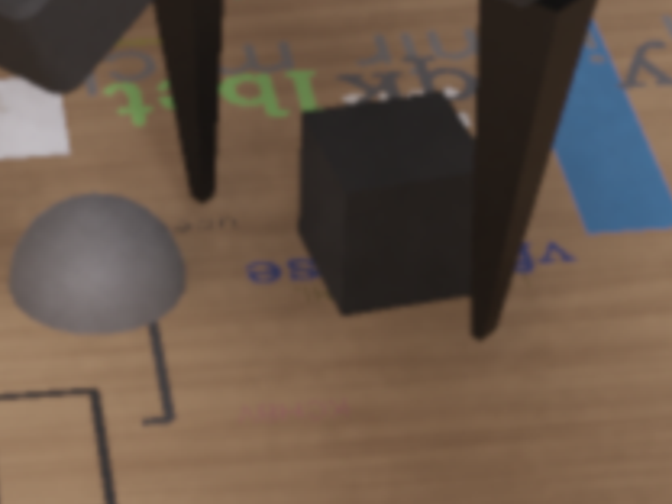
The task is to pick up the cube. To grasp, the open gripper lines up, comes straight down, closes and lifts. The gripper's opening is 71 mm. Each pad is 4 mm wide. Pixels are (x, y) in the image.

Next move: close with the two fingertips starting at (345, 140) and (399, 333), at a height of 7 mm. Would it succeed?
Yes
